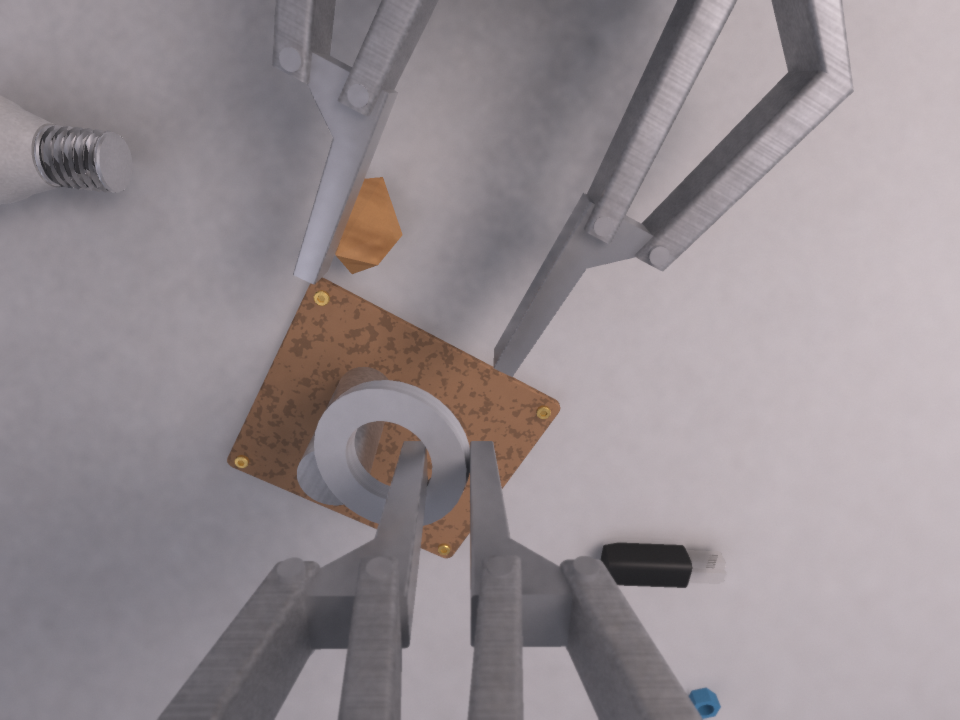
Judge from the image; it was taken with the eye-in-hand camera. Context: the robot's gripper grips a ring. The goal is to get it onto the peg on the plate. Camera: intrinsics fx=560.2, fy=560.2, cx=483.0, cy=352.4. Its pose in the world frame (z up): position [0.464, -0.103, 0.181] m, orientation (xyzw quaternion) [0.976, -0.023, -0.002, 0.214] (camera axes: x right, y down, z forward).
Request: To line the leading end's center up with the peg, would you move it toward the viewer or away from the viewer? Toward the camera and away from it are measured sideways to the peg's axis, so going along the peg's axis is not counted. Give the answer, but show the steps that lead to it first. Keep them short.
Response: Leading end at (395, 450), peg at (332, 477)
Gap along the axis ≈ 7.4 mm
Pushed straight on, it lands at (399, 434)
Its miss has a component of 59.4 px toward the viewer
Scale that way ≈ 3.0 px/mm
Offset = 59.4 / 3.0 = 19.8 mm
=> away
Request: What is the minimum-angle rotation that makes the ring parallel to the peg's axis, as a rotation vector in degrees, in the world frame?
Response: [4, 12, 0]
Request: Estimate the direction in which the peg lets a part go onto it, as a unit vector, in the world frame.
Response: [0.00, 0.00, -1.00]
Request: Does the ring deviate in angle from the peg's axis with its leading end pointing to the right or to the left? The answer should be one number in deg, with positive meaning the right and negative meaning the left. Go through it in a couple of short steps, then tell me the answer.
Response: Leading end at (395, 450)
10 mm back along its center line: (381, 472)
If it were straight, that would be at (390, 474)
The difference has a component of 9.2 px to the left
At about 4.17 px/mm, that's 9.2 / 4.17 = 2.2 mm
Its rear end leans asin(2.2 / 10) = 13° that way, so its leading end points to the right
=> 13
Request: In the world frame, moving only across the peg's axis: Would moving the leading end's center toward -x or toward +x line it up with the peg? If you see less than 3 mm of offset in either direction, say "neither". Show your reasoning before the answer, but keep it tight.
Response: Move to the right ≈ -14.0 mm, along [0.93, -0.37, 0.00]
Move away from the viewer ≈ 19.8 mm, along [-0.37, -0.93, 0.00]
x: -14.0 × 0.93 + 19.8 × -0.37 = -20.3 mm
=> -x
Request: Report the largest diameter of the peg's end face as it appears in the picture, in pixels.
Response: 71 px
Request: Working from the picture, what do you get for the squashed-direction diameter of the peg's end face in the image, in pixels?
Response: 56 px
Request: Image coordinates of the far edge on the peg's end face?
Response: (324, 503)
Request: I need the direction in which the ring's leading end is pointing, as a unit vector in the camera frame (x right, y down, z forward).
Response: [0.21, -0.36, 0.91]
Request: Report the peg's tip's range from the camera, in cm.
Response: 16.6 cm
